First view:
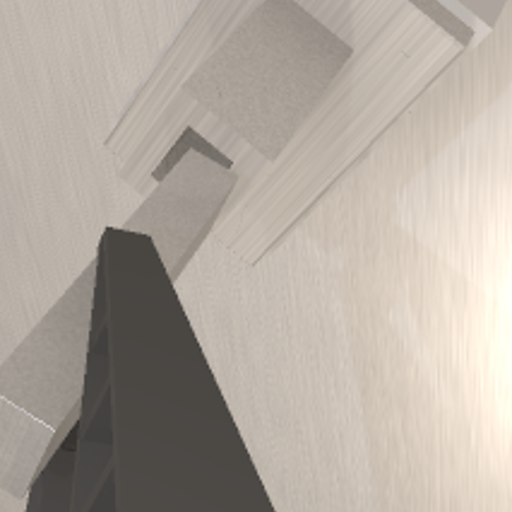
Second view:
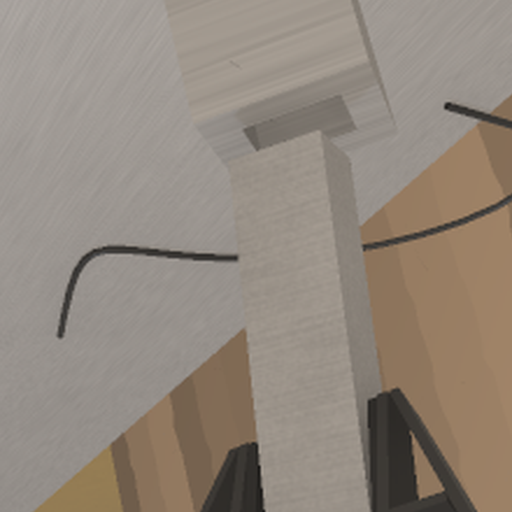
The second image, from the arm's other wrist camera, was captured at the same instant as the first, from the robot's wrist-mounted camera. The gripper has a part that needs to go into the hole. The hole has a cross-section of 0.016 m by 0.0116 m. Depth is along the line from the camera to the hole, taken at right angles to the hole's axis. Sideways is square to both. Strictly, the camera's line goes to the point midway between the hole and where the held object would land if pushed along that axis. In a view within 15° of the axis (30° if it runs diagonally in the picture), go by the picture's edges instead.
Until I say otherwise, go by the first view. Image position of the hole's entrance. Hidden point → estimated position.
(190, 169)
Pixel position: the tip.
(199, 192)
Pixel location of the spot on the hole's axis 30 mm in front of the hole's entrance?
(124, 248)
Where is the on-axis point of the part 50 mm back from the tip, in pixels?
(94, 326)
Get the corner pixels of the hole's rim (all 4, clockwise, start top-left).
(188, 125), (233, 162), (193, 210), (150, 175)
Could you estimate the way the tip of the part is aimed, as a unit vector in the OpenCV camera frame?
[0.38, -0.47, 0.80]
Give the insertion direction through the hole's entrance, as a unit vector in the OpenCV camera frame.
[0.45, -0.54, 0.72]
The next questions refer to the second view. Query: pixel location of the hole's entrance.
(300, 129)
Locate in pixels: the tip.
(290, 159)
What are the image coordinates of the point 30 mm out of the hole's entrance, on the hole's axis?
(347, 303)
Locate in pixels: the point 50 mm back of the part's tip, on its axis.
(329, 483)
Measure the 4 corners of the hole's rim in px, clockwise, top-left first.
(241, 129), (340, 94), (357, 129), (264, 162)
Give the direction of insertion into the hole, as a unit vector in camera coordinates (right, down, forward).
[-0.24, -0.93, 0.29]
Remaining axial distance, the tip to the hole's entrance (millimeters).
6.7 mm
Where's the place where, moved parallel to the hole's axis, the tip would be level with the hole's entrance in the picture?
(280, 121)
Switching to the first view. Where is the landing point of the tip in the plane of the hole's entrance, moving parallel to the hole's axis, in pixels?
(212, 175)
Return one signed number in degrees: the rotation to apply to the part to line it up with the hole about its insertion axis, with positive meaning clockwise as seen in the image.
11
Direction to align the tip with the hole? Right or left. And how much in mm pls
Left, 4.2 mm
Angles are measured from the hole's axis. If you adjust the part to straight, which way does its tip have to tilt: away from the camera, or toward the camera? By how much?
Toward the camera, 7 degrees
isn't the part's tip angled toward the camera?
no
